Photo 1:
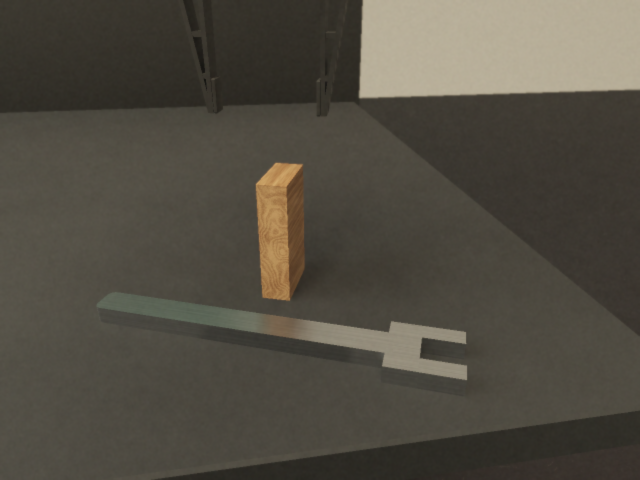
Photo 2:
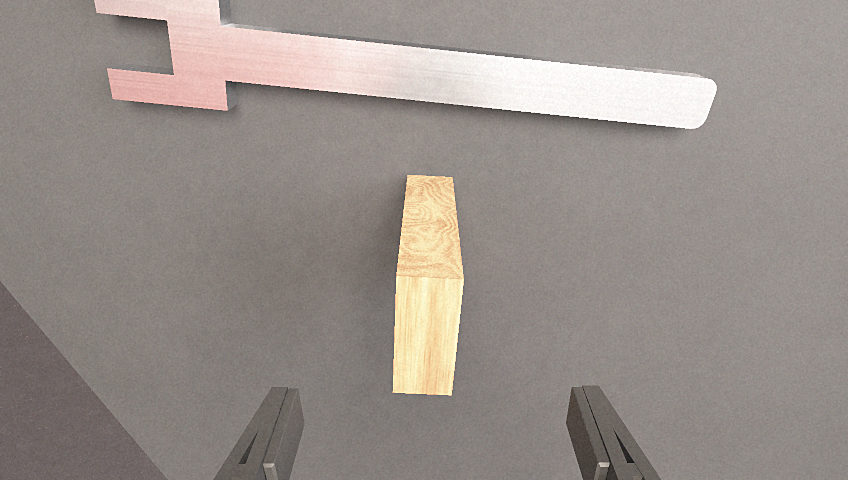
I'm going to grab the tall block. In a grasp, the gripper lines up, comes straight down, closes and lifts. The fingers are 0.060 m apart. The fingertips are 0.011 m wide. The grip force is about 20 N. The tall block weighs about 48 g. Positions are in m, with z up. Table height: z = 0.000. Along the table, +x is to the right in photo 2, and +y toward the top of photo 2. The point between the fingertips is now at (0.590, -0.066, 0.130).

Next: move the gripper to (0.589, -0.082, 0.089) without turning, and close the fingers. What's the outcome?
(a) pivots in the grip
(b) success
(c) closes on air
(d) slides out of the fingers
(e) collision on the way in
c
